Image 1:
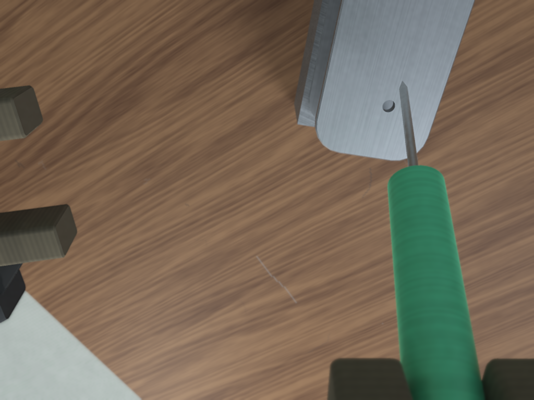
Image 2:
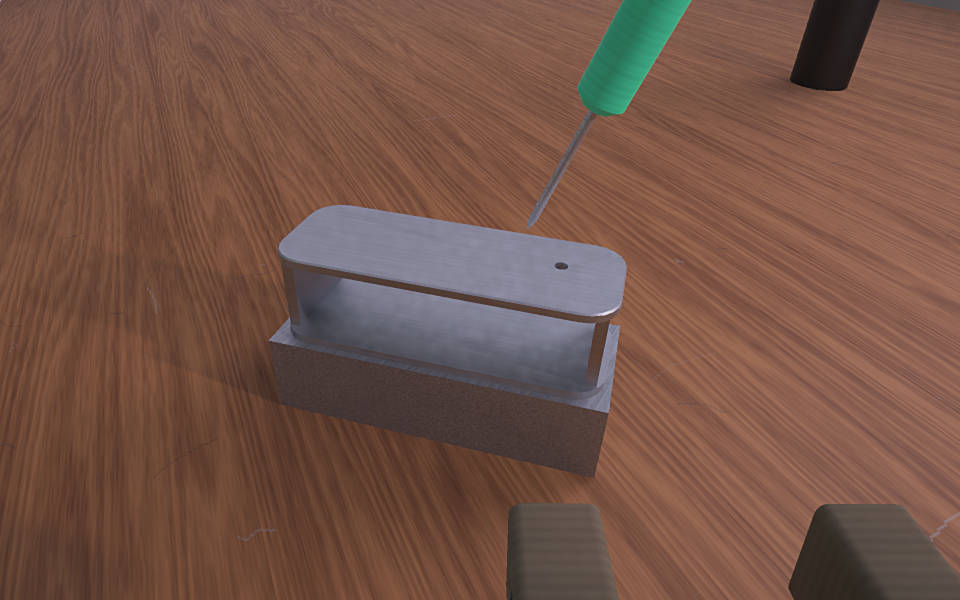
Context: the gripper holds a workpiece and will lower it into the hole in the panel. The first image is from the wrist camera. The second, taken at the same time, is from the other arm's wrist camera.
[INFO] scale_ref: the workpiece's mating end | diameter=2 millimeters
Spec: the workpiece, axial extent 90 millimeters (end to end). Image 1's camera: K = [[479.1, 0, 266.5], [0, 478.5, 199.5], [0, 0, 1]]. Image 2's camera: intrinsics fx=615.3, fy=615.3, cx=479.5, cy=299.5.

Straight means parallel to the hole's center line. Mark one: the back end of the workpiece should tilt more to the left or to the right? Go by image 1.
right

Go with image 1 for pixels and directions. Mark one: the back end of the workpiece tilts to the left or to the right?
left

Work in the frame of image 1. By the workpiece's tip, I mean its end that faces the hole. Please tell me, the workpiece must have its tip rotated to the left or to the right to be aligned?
To the left.

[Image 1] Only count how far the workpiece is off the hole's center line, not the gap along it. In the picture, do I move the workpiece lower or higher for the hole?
Move it lower in the picture.

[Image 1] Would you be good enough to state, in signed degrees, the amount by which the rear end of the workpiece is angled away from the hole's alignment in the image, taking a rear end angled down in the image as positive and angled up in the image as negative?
+20°
